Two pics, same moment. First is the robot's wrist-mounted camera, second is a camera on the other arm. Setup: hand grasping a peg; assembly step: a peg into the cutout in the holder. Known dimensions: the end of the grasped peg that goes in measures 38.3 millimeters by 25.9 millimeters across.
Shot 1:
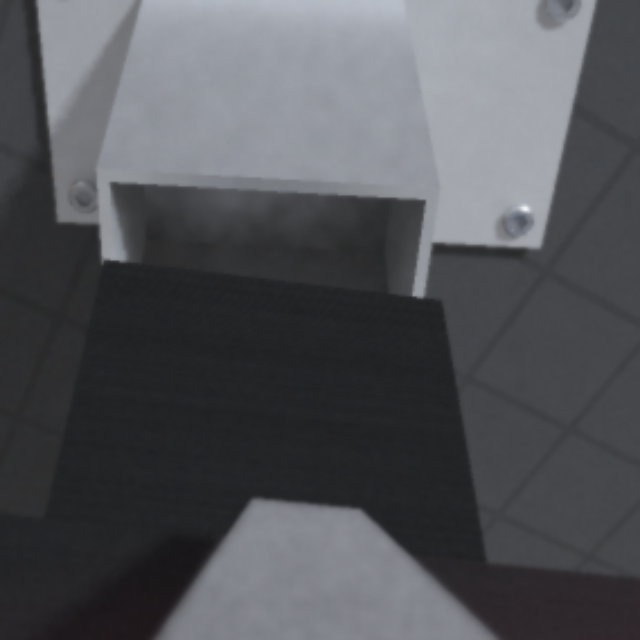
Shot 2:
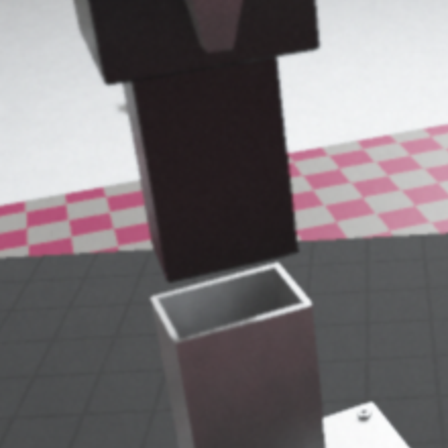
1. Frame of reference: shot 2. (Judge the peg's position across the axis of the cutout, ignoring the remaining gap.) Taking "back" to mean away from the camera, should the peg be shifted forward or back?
back
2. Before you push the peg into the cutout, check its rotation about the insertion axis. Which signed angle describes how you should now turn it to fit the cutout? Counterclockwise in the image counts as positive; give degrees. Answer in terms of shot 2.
+4°
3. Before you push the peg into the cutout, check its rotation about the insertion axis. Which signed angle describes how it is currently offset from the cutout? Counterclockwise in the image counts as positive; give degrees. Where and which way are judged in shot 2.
-4°
